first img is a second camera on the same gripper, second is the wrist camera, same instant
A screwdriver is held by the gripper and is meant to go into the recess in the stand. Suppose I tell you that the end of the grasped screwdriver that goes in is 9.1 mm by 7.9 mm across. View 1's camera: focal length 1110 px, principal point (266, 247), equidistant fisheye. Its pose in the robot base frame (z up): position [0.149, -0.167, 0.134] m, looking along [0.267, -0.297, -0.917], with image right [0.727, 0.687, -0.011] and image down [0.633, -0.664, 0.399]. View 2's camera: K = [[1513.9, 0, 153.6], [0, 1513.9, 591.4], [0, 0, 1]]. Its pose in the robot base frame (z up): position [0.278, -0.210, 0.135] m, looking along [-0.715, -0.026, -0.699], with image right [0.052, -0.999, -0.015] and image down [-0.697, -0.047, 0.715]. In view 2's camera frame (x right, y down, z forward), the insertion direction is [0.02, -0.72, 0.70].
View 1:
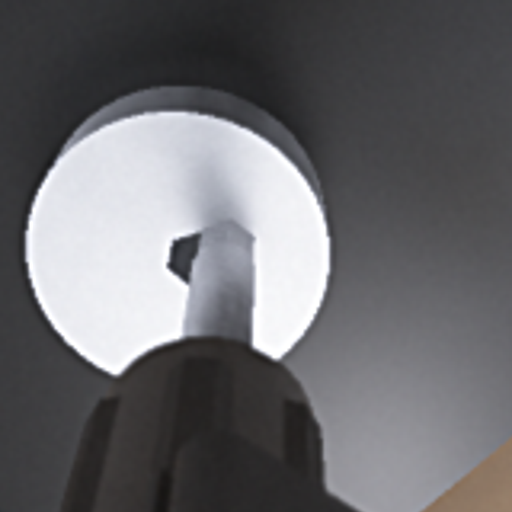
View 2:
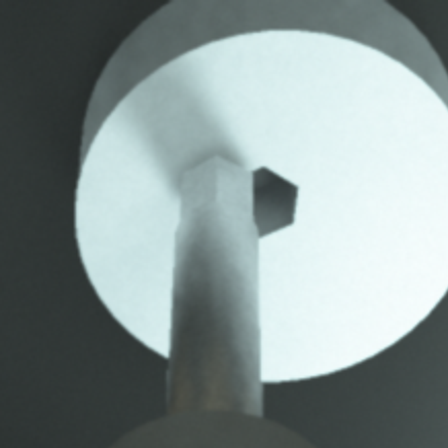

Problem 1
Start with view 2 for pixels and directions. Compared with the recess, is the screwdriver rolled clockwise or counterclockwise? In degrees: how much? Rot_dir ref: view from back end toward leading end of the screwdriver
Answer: 5° counterclockwise

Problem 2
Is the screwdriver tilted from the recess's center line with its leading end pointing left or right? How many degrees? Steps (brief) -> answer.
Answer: Leading end at (217, 188)
30 mm back along its center line: (214, 353)
If it were straight, that would be at (221, 350)
The difference has a component of 7.0 px left
At about 10.16 px/mm, that's 7.0 / 10.16 = 0.7 mm
Its back end leans asin(0.7 / 30) = 1° that way, so its leading end points right
=> 1° right

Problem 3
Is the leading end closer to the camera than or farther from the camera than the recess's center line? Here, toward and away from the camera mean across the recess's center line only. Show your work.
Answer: View 2: leading end at (217, 188), recess at (259, 203)
View 1: leading end at (227, 245), recess at (196, 259)
Let g be the gap along the axis, d the offset away from view 2's camera, and s the offset to the right in view 2
s ≈ -4.7 mm
In view 2 it looks -2.0 mm out along the axis: 0.52 g + 0.85 d + 0.02 s = -2.0
In view 1 it looks -2.8 mm out along the axis: 0.42 g - 0.39 d + 0.82 s = -2.8
Solving: g = 0.3 mm, d = -2.4 mm
=> closer
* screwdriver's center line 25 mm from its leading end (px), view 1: (219, 319)
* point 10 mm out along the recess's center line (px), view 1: (191, 288)
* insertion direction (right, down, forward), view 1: [0.01, -0.40, 0.92]
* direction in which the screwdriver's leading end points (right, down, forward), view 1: [0.01, -0.38, 0.93]
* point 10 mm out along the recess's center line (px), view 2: (263, 253)
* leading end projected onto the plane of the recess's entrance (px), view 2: (217, 187)
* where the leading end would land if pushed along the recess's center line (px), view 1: (227, 244)
